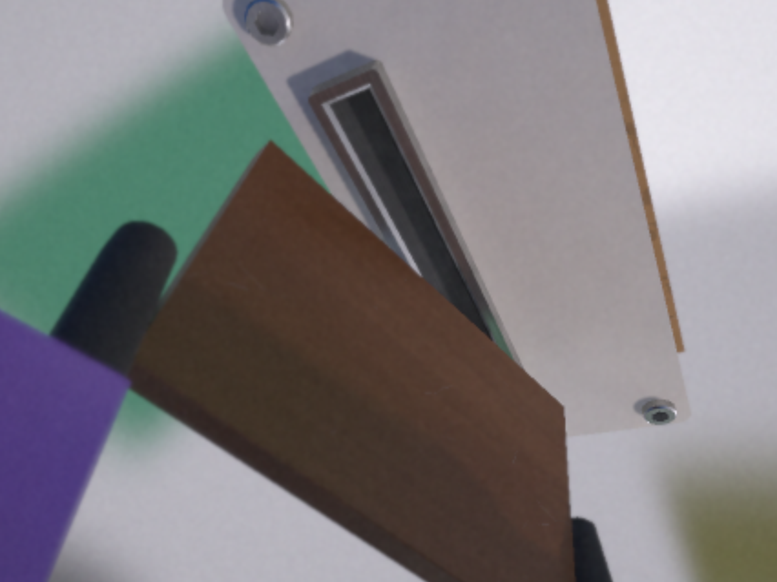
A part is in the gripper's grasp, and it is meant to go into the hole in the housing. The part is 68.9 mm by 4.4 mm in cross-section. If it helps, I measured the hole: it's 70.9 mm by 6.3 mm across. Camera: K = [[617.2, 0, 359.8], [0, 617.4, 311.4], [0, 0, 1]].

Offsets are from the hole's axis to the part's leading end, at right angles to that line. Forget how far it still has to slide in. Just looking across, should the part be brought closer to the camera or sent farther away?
farther away

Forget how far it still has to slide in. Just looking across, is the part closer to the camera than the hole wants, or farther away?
closer

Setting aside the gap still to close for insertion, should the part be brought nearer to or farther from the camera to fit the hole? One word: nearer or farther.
farther

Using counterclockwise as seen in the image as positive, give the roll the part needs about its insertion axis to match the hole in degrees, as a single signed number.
-20

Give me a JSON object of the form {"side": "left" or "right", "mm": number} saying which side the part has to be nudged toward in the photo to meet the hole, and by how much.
{"side": "right", "mm": 2.6}

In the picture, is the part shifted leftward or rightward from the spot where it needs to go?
It's shifted leftward.

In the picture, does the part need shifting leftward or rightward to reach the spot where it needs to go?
It needs shifting rightward.

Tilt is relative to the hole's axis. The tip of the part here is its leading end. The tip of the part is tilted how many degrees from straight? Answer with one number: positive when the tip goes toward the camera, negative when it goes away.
-3°
